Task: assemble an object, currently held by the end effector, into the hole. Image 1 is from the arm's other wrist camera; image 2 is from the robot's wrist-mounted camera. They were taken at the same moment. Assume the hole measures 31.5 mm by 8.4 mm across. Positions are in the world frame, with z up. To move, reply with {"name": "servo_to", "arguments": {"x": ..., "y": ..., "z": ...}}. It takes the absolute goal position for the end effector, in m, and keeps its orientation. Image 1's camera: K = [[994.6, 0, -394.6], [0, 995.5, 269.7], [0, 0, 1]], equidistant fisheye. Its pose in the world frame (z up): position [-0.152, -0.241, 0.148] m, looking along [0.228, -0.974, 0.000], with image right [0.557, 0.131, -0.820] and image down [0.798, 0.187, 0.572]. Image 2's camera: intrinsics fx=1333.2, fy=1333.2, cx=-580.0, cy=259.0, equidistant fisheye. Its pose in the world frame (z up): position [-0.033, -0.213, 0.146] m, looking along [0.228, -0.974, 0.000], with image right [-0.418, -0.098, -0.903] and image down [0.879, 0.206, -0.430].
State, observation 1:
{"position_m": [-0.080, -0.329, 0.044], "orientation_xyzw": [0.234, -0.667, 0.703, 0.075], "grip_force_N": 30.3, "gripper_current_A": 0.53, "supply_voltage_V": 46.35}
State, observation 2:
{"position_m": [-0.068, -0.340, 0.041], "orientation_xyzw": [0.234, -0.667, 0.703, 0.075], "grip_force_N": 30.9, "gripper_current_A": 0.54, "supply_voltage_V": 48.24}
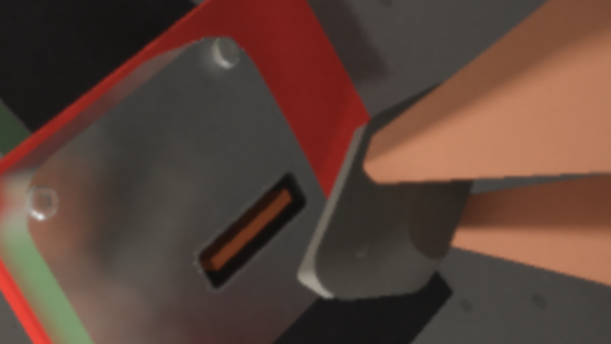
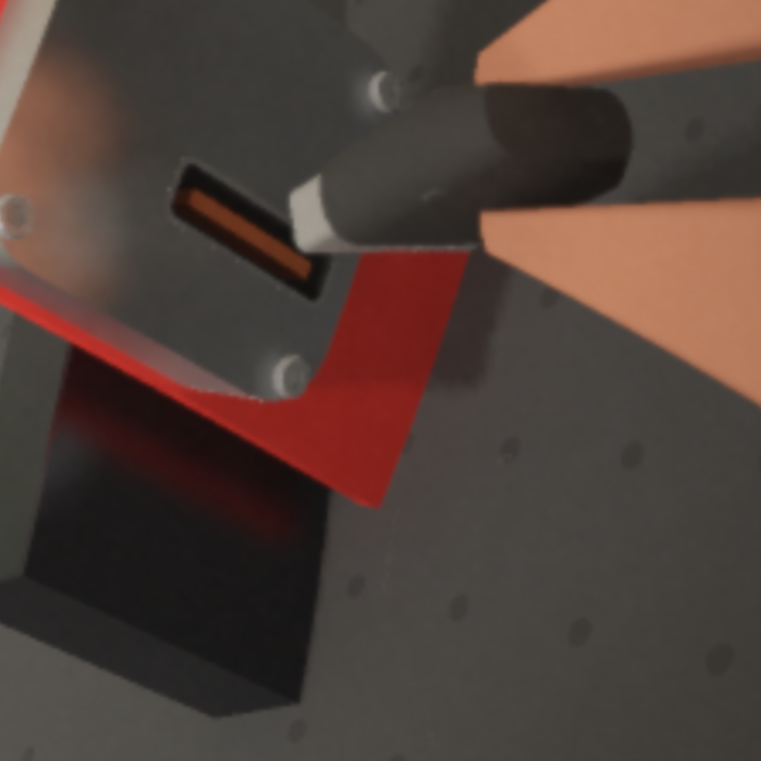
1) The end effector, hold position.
{"name": "servo_to", "arguments": {"x": -0.068, "y": -0.340, "z": 0.041}}

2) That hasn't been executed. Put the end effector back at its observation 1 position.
{"name": "servo_to", "arguments": {"x": -0.080, "y": -0.329, "z": 0.044}}

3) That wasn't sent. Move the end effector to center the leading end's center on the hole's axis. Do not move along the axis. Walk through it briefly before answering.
Now at [-0.068, -0.340, 0.041]
Move by [0.002, 0.000, 0.001]
x: -0.068 + 0.002 = -0.066
y: -0.340 + 0.000 = -0.340
z: 0.041 + 0.001 = 0.042
Final answer: {"name": "servo_to", "arguments": {"x": -0.066, "y": -0.340, "z": 0.042}}

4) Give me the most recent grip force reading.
30.9 N
